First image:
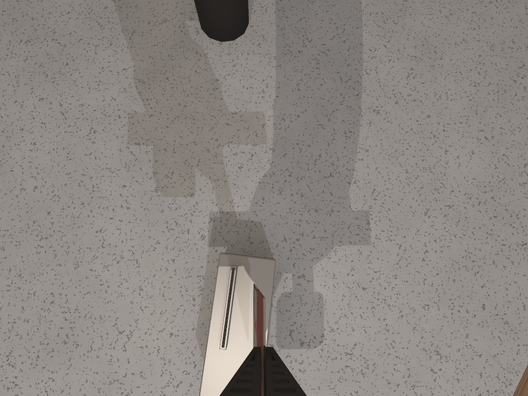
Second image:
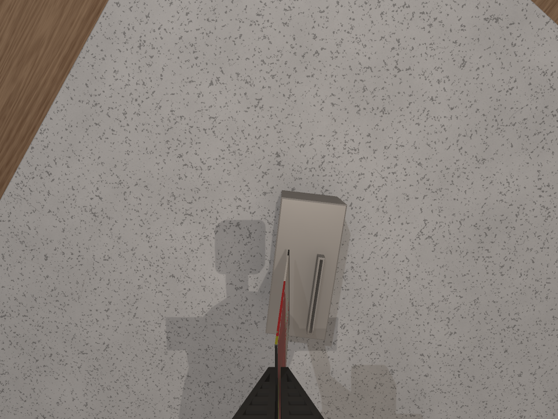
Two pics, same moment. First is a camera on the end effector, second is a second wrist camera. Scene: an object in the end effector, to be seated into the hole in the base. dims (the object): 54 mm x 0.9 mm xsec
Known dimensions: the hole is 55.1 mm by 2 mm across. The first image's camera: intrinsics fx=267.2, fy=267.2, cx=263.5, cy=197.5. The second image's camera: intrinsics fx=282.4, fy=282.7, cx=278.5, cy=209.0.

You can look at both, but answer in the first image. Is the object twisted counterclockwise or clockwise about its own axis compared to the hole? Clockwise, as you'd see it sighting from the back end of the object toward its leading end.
Counterclockwise

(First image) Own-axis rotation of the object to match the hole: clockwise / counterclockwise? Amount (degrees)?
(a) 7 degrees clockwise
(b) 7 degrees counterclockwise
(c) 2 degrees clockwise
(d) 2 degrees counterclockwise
a

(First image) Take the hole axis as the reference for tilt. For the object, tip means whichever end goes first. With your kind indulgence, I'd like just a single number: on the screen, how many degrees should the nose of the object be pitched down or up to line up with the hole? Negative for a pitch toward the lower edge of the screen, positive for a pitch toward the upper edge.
+3°

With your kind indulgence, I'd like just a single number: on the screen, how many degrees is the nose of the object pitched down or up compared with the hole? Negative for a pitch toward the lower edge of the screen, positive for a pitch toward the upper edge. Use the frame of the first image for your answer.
-3°

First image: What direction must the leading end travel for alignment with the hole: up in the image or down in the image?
Up

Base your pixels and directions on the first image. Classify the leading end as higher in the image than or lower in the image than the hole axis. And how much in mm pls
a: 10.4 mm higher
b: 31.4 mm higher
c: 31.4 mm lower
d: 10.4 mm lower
d

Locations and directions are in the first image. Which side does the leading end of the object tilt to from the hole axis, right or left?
Left

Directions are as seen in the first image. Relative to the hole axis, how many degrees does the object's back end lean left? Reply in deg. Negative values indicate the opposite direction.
-4
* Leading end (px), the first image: (253,324)
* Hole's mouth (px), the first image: (228,306)
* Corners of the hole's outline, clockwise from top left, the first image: (232,268), (234,268), (224,347), (221,346)
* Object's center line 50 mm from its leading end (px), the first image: (258,345)
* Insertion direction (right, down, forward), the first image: [-0.02, 0.19, 0.98]
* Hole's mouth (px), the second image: (315,297)
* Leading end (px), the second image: (288,287)
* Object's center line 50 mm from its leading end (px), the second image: (283,340)
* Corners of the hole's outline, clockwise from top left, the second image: (319,260), (322,260), (311,332), (309,332)
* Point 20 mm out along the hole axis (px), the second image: (319,313)
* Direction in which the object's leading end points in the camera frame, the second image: [0.08, -0.24, 0.97]
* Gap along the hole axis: 7.0 mm
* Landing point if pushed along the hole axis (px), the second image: (288,283)
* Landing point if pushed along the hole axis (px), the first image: (254,321)

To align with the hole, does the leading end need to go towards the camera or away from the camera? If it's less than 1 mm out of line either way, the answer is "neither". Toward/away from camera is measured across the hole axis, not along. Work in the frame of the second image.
Away

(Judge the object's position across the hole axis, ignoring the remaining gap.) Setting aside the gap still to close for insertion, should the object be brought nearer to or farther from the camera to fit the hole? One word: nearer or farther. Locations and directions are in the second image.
farther
